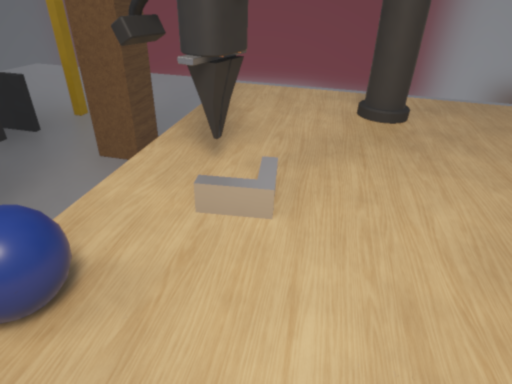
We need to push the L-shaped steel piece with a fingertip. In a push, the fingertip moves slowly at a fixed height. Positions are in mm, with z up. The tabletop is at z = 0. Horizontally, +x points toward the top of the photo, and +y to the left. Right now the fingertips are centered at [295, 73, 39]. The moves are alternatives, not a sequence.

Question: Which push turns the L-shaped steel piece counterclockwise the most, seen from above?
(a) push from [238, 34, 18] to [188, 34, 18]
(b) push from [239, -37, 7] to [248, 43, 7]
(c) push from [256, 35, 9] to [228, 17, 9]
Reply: (b)

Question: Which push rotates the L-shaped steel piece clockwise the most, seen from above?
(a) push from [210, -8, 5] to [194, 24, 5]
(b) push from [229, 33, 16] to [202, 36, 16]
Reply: (a)

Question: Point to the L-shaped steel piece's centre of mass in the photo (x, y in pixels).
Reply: [249, 190]
